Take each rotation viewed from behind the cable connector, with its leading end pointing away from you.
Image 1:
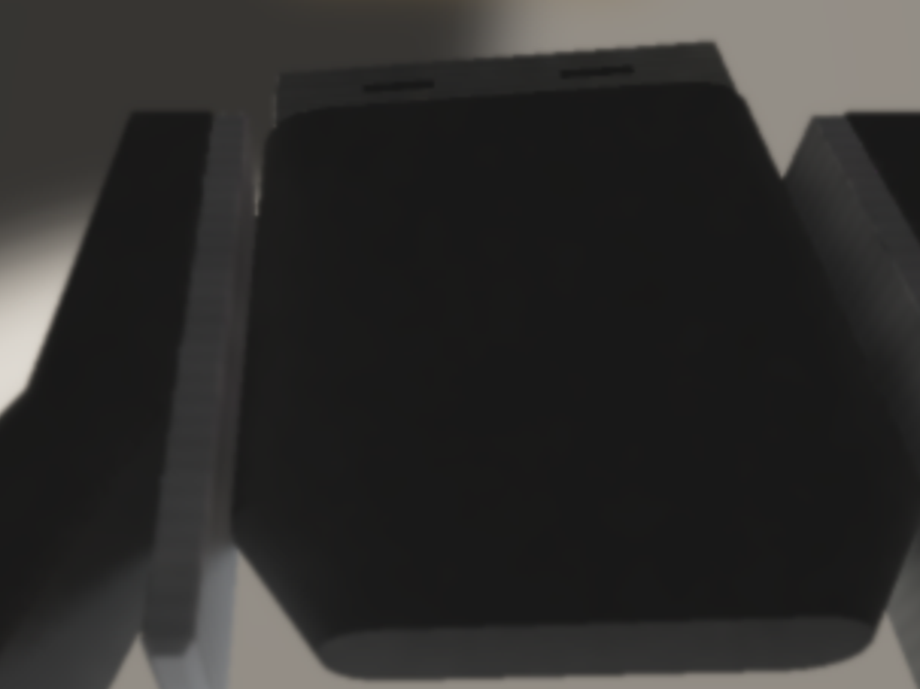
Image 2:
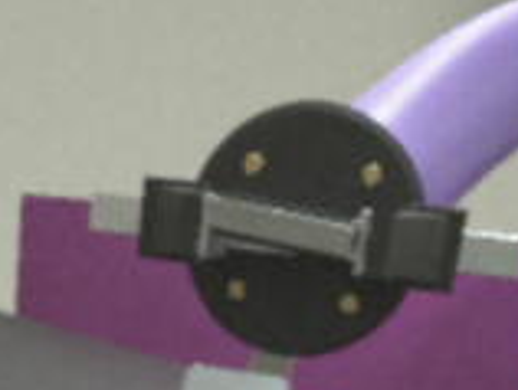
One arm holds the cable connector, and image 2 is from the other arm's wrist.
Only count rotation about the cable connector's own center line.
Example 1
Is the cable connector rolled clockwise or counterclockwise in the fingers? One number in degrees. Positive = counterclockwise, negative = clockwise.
6
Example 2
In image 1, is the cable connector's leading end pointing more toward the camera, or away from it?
Away
